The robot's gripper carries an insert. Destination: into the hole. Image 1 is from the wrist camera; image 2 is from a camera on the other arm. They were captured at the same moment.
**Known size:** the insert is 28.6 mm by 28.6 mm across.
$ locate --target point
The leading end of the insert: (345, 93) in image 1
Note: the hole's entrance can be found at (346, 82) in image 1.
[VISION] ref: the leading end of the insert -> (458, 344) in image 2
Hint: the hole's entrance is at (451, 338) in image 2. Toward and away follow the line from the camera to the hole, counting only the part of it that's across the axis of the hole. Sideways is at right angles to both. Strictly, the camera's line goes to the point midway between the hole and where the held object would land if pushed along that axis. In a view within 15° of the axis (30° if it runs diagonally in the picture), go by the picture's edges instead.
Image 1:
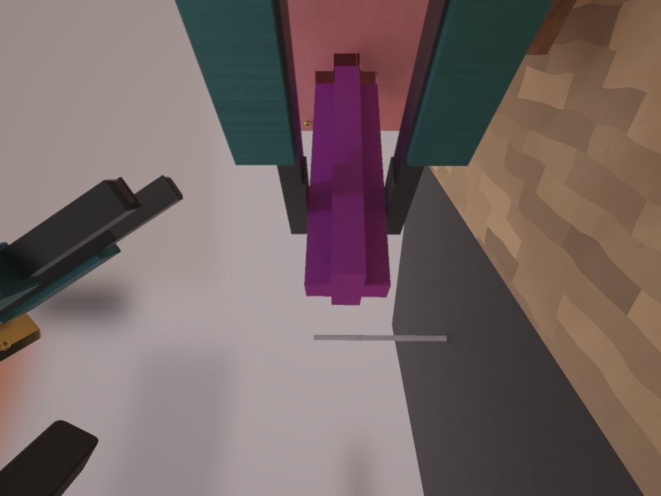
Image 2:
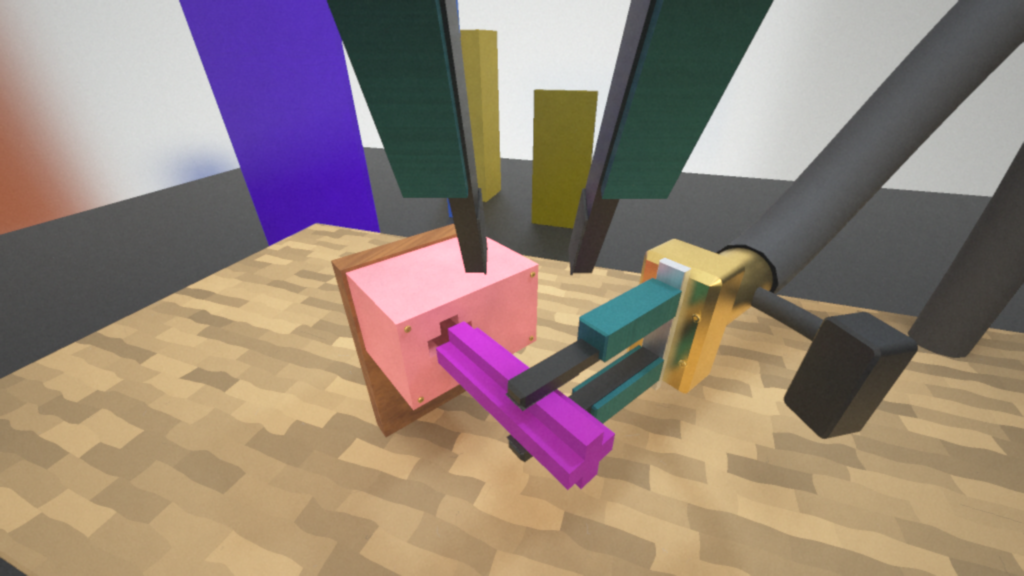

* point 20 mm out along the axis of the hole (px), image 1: (346, 112)
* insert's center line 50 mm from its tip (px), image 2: (514, 393)
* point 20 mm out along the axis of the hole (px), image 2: (470, 356)
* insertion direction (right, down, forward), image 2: [-0.64, -0.40, 0.66]
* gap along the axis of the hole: 7.7 mm
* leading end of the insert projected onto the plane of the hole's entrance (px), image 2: (451, 338)
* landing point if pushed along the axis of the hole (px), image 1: (345, 82)
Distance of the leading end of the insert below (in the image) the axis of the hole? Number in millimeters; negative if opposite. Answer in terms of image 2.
-0.1
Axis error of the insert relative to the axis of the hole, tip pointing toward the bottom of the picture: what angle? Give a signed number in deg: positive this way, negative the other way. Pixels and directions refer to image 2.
1
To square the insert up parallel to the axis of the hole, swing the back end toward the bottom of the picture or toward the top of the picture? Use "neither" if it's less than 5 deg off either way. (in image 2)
neither
